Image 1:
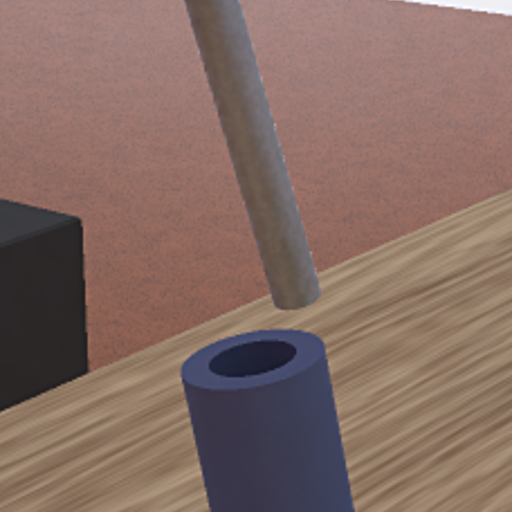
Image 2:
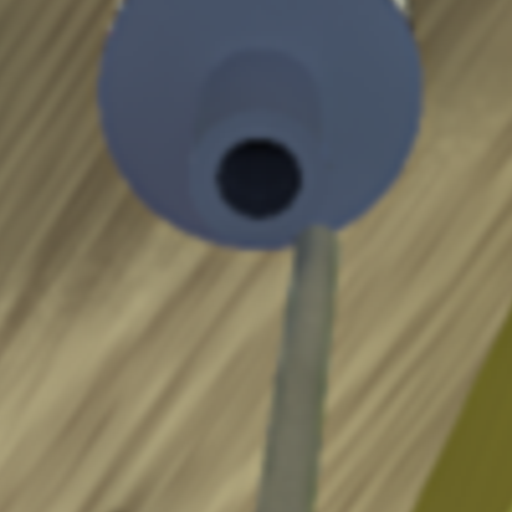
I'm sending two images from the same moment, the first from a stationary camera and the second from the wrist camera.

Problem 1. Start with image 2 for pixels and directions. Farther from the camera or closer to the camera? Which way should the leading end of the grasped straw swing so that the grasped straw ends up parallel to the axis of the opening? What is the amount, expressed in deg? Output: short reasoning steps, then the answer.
Leading end at (317, 246)
50 mm back along its center line: (288, 480)
If it were straight, that would be at (330, 430)
The difference has a component of 51.2 px farther from the camera
At about 9.3 px/mm, that's 51.2 / 9.3 = 5.5 mm
Its back end leans asin(5.5 / 50) = 6° that way, so its leading end points closer to the camera
=> 6° farther

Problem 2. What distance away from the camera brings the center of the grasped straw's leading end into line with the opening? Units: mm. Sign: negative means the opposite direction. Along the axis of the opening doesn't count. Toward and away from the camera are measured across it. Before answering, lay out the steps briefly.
Image 2: leading end at (317, 246), opening at (259, 178)
Image 1: leading end at (297, 297), opening at (252, 358)
Let g be the gap along the axis, d the offset away from image 2's camera, and s the offset to the right in image 2
s ≈ 6.9 mm
In image 2 it looks 8.0 mm out along the axis: 0.31 g + 0.95 d - 0.05 s = 8.0
In image 1 it looks 5.8 mm out along the axis: 0.93 g - 0.37 d - 0.03 s = 5.8
Solving: g = 8.8 mm, d = 5.9 mm
=> -5.9

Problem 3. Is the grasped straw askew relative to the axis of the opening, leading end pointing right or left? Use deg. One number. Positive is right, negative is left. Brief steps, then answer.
Leading end at (317, 246)
50 mm back along its center line: (288, 480)
If it were straight, that would be at (330, 430)
The difference has a component of 43.2 px left
At about 10.44 px/mm, that's 43.2 / 10.44 = 4.1 mm
Its back end leans asin(4.1 / 50) = 5° that way, so its leading end points right
=> +5
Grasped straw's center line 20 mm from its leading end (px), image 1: (252, 140)
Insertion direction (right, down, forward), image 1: [0.17, 0.91, 0.39]
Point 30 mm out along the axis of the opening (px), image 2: (257, 265)
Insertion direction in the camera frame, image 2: [0.01, -0.41, 0.91]
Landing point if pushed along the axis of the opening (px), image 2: (315, 221)
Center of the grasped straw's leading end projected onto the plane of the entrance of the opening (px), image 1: (310, 367)
